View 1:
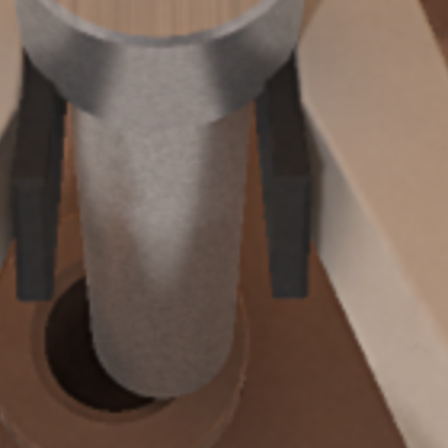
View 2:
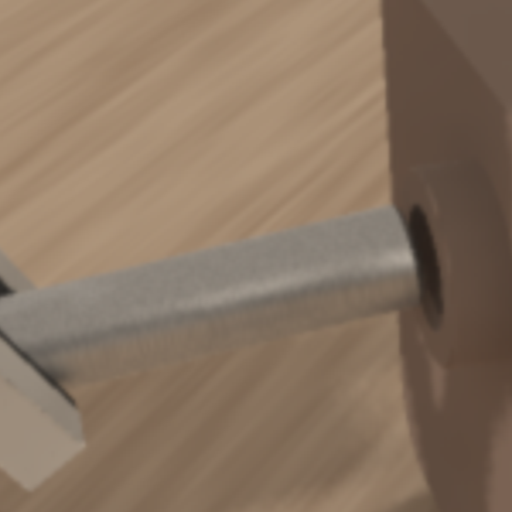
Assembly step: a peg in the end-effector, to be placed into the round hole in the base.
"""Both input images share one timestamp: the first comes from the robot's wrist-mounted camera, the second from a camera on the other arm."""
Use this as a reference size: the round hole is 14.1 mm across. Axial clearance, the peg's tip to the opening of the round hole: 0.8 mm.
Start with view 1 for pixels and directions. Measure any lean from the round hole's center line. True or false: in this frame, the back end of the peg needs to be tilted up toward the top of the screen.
False
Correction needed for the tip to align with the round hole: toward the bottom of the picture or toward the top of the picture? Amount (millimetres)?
down, 0.2 mm
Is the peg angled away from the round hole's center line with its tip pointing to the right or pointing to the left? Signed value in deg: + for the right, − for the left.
+1
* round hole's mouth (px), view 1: (115, 335)
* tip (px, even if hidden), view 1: (162, 331)
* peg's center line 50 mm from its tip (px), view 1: (160, 94)
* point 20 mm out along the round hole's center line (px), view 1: (111, 281)
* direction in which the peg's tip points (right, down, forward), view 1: [0.01, 0.56, 0.83]
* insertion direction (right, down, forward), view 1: [0.00, 0.47, 0.88]
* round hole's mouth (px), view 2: (425, 267)
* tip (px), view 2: (410, 253)
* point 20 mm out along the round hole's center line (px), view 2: (274, 287)
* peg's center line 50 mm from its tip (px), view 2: (43, 341)
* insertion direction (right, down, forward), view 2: [0.99, -0.12, 0.05]
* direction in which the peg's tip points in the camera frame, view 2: [0.97, -0.23, 0.02]
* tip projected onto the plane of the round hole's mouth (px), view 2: (416, 252)
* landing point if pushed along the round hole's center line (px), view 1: (162, 333)
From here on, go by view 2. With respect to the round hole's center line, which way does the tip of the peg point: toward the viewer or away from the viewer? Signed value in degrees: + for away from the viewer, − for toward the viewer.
-3
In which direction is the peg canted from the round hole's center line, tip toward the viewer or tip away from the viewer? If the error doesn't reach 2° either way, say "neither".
toward
